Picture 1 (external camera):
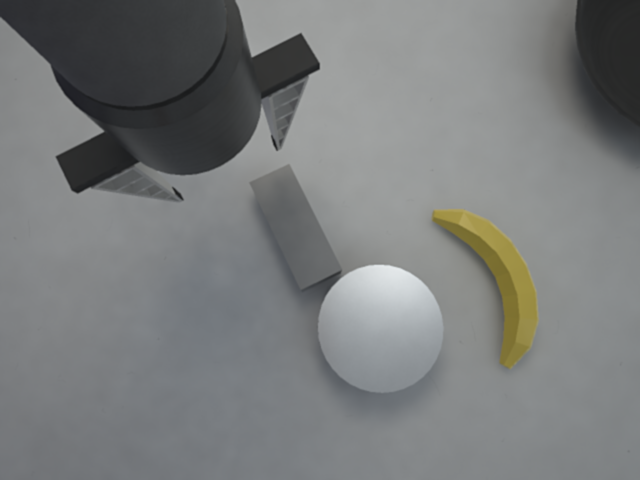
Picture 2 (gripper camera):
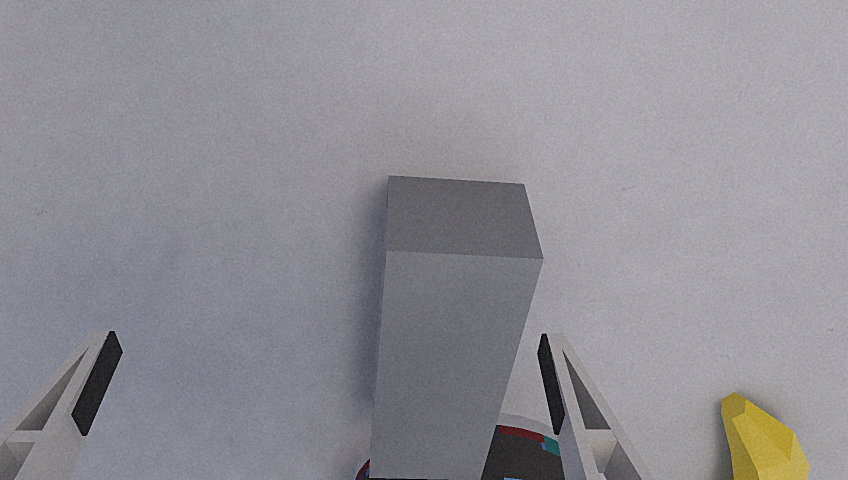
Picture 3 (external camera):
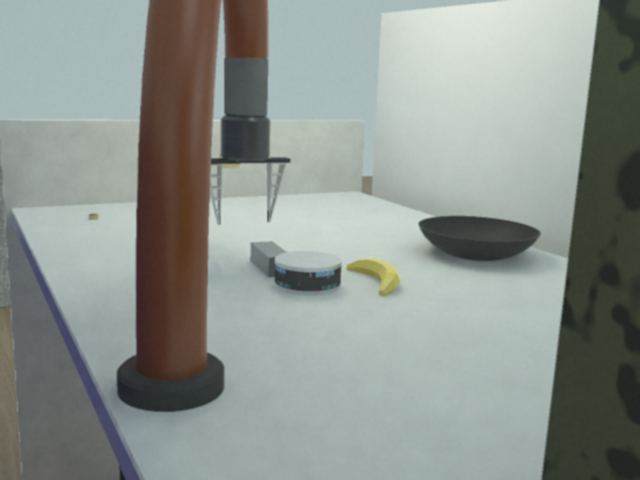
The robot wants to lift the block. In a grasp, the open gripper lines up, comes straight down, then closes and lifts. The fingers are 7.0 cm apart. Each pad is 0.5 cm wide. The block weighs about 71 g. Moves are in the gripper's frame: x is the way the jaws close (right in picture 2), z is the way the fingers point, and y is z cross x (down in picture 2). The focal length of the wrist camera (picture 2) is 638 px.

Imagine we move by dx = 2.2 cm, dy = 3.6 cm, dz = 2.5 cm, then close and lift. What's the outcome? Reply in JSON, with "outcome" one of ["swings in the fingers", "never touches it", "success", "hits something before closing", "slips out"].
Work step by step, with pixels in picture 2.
Open fingertips: [293, 363] and [589, 364]
Their height above the table: 3.0 cm
Way in: clear.
Between the pads: nothing. They close 0.2 cm short of it.
Answer: {"outcome": "never touches it"}

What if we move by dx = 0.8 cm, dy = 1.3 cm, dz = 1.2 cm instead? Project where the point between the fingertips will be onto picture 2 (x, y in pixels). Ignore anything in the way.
[382, 341]

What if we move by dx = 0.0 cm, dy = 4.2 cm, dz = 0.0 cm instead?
[342, 474]

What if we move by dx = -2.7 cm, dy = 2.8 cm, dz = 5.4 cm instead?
[248, 254]

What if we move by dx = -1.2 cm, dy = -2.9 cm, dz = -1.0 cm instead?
[220, 249]

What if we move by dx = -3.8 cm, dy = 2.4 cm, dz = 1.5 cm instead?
[156, 363]

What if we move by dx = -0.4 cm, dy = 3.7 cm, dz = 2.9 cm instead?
[331, 350]

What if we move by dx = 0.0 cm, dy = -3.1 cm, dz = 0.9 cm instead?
[326, 158]
